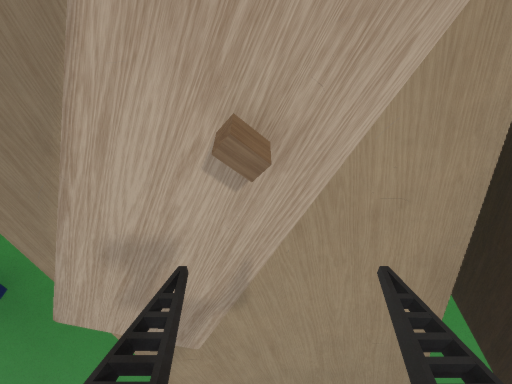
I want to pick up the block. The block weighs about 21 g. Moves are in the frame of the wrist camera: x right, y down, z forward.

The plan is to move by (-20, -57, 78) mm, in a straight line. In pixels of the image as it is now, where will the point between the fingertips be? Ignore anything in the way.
(245, 163)

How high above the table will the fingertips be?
51 mm

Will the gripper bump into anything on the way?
No.
